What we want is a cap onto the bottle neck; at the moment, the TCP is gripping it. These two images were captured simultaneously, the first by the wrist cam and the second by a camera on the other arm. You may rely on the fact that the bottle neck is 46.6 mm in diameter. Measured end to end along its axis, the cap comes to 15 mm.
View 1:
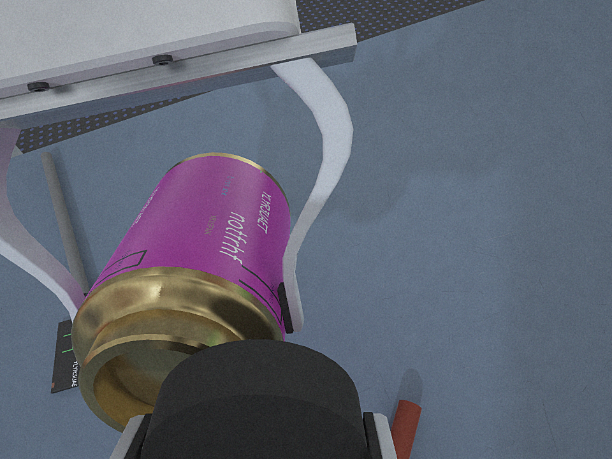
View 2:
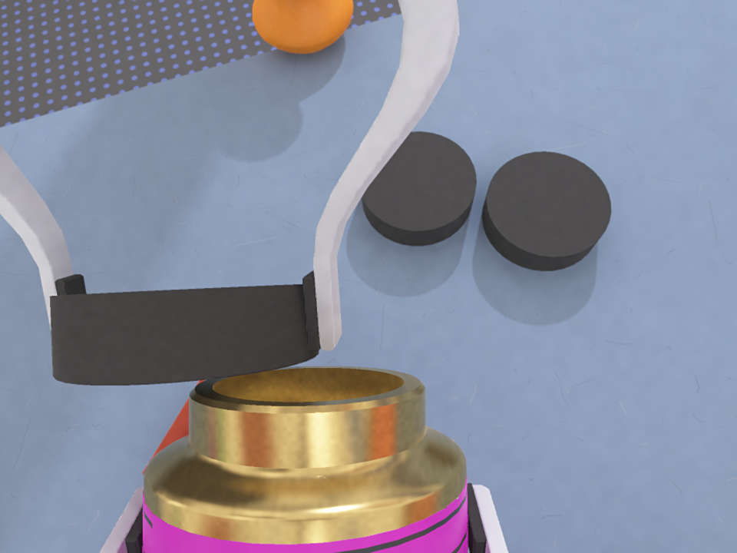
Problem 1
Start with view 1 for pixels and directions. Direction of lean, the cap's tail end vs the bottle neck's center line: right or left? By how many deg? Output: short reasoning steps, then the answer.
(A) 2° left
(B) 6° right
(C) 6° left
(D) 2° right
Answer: Leading end at (259, 410)
10 mm back along its center line: (257, 446)
If it were straight, that would be at (256, 446)
The difference has a component of 1.3 px right
At about 4.09 px/mm, that's 1.3 / 4.09 = 0.3 mm
Its tail end leans asin(0.3 / 10) = 2° that way, so its leading end points left
=> D

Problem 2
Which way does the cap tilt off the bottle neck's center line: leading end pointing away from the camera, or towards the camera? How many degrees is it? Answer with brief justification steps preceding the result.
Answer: If it were straight, the cap would be seen about 56° from end-on
It's seen about 54° from end-on
Its tail end leans 56 - 54 = 2° towards the camera, so its leading end points away from the camera
=> away, 2°
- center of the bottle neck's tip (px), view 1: (166, 398)
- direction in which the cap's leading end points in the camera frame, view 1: [-0.04, -0.52, 0.85]
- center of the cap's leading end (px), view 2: (196, 361)
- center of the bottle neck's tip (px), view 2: (310, 381)
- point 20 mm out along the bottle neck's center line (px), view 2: (309, 283)
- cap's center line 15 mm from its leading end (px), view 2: (193, 291)
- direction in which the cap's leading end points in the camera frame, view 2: [0.05, 1.00, -0.01]
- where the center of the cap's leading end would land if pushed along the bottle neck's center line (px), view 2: (196, 378)
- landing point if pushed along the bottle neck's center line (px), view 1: (260, 397)
